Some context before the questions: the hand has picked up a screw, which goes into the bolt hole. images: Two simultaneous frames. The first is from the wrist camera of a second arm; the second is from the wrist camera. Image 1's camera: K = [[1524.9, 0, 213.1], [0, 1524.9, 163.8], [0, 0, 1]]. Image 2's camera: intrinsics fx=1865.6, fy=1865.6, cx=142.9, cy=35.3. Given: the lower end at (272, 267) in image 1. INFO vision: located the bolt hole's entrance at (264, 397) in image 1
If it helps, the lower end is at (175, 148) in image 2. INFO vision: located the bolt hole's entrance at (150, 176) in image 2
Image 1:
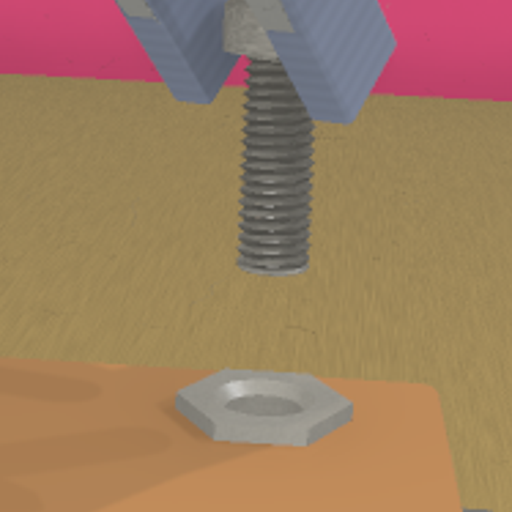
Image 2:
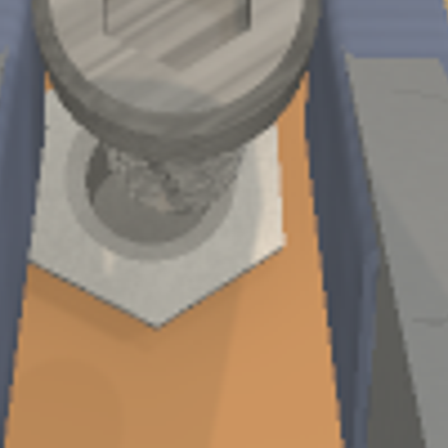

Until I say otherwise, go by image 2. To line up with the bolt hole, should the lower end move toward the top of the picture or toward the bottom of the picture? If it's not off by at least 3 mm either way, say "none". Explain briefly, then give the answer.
Lower end at (175, 148), bolt hole at (150, 176)
Gap along the axis ≈ 23.0 mm
Pushed straight in, it lands at (169, 198)
Its miss has a component of 22.1 px toward the bottom of the picture
Scale that way ≈ 10.07 px/mm
Offset = 22.1 / 10.07 = 2.2 mm
Answer: none
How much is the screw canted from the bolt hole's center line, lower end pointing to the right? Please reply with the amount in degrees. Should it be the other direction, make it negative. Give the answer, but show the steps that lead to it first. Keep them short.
Lower end at (175, 148)
30 mm back along its center line: (175, 48)
If it were straight, that would be at (185, 58)
The difference has a component of 10.1 px to the left
At about 14.21 px/mm, that's 10.1 / 14.21 = 0.7 mm
Its rear end leans asin(0.7 / 30) = 1° that way, so its lower end points to the right
Answer: 1
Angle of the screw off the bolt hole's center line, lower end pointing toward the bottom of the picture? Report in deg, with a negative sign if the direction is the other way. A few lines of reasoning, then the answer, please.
Lower end at (175, 148)
30 mm back along its center line: (175, 48)
If it were straight, that would be at (185, 58)
The difference has a component of 10.0 px toward the top of the picture
At about 13.73 px/mm, that's 10.0 / 13.73 = 0.7 mm
Its rear end leans asin(0.7 / 30) = 1° that way, so its lower end points toward the bottom of the picture
Answer: 1
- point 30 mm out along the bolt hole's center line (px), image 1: (273, 220)
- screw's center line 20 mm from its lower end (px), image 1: (278, 144)
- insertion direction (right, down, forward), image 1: [-0.04, 0.98, 0.21]
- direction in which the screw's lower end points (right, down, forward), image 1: [-0.04, 0.98, 0.18]
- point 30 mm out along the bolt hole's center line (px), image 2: (155, 104)
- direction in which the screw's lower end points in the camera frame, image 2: [0.01, 0.29, 0.96]
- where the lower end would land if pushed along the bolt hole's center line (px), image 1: (265, 403)
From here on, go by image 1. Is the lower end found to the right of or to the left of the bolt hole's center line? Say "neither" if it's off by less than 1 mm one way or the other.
neither
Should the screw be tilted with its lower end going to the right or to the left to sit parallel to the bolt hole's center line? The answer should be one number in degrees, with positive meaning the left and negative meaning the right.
0
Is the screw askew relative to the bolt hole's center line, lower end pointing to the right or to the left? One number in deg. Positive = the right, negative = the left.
0
